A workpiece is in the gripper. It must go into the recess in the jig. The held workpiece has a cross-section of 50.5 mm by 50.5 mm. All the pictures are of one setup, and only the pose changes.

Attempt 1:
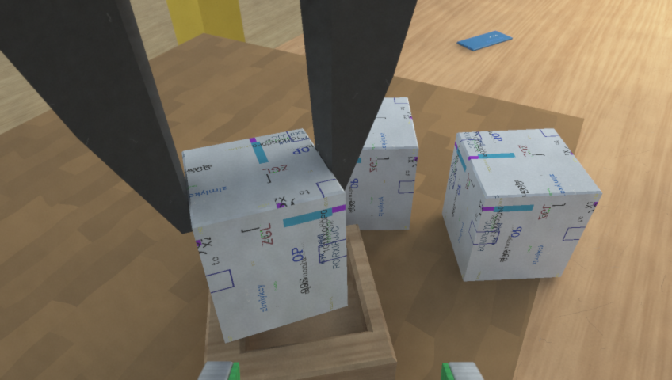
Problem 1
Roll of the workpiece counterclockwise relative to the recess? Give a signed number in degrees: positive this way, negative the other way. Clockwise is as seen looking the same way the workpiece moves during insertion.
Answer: 11
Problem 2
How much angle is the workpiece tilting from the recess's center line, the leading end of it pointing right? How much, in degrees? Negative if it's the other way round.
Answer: -1
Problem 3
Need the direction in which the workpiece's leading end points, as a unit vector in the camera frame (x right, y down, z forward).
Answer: [0.03, 0.82, 0.58]
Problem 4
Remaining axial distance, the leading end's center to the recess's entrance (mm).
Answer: 11.2 mm

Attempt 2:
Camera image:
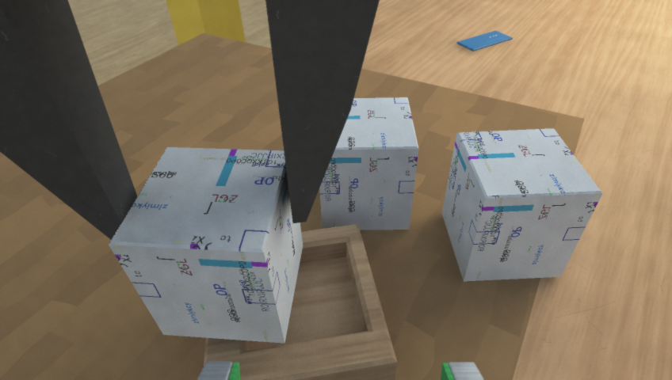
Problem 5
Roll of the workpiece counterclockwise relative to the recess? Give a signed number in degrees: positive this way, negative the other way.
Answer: -14
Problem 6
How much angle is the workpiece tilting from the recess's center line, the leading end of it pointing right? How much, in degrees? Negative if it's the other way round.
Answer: 1
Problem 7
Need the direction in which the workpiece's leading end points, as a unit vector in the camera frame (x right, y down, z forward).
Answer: [0.03, 0.73, 0.69]
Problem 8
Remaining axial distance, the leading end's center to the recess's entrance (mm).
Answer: 8.7 mm

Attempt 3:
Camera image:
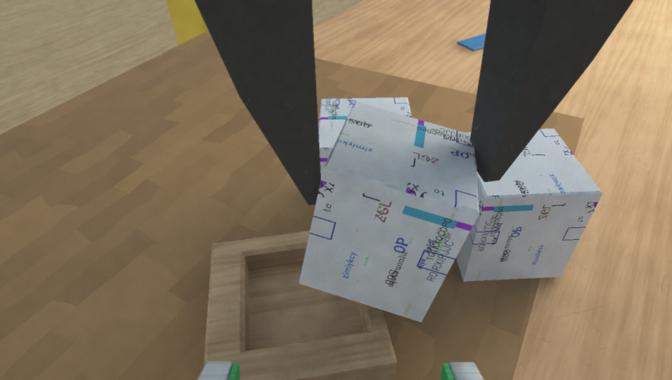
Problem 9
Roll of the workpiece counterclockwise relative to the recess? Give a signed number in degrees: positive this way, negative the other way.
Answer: -23
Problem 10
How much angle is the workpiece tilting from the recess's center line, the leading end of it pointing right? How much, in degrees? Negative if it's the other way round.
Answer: -13
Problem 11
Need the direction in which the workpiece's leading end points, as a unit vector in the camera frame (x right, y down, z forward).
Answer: [-0.19, 0.77, 0.61]
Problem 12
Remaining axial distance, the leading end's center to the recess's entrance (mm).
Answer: 18.7 mm

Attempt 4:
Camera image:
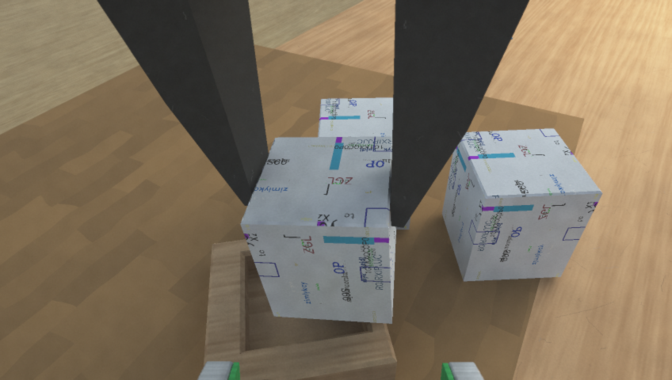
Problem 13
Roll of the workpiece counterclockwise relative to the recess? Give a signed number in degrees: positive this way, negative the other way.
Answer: -17
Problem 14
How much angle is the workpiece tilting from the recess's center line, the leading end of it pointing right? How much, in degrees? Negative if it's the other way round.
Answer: 5
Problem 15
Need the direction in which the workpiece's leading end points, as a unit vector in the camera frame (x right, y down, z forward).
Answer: [0.11, 0.74, 0.66]
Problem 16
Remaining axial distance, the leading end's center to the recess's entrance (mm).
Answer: 6.8 mm

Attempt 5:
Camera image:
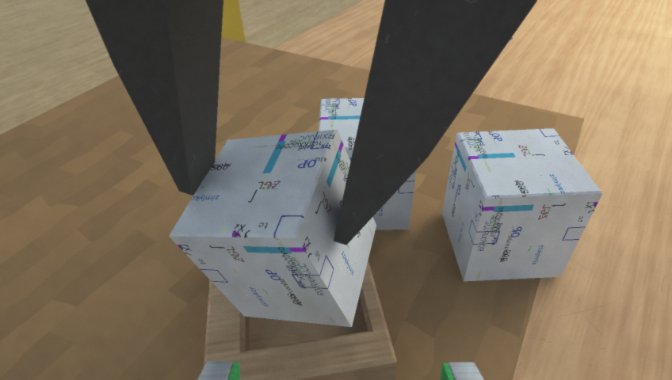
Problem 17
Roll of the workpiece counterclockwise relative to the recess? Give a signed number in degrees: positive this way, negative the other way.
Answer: -25
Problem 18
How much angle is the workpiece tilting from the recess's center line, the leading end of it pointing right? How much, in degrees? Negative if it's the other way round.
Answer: 17
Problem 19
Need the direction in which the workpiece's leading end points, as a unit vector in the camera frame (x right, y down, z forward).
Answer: [0.31, 0.68, 0.67]
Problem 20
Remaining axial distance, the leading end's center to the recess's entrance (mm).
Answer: 12.3 mm
